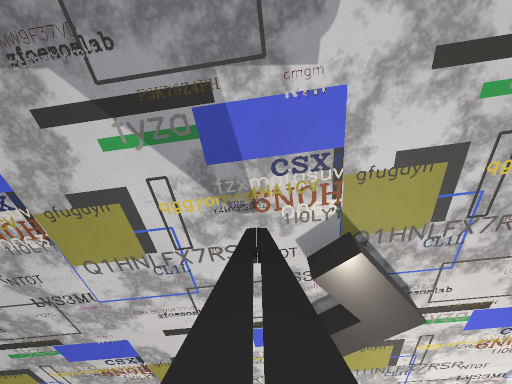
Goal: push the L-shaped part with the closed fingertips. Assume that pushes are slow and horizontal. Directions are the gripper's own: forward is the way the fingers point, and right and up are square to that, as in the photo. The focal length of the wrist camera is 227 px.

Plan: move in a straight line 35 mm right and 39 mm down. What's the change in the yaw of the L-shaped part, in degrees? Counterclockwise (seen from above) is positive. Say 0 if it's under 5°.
0

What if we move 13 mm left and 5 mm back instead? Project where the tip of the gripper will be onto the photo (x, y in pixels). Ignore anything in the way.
(229, 239)

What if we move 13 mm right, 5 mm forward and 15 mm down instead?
(281, 247)

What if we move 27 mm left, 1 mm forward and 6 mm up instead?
(201, 222)
